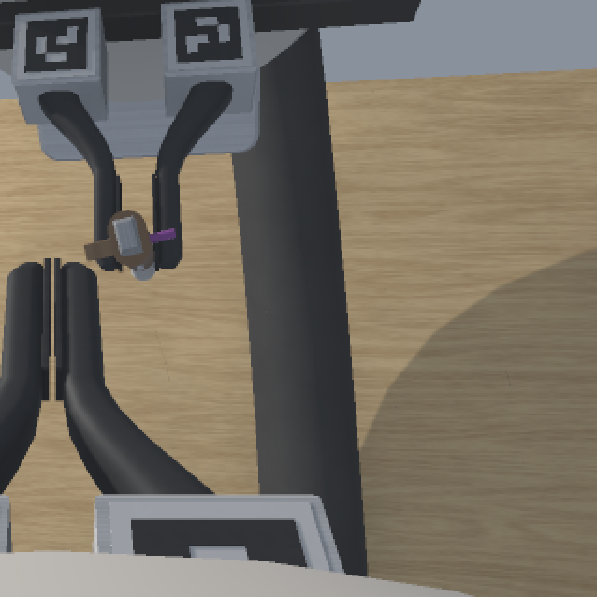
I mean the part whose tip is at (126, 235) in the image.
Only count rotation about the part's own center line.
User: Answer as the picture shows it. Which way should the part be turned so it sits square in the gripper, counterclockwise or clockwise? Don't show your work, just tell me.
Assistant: Clockwise
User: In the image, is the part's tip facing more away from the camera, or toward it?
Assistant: Toward
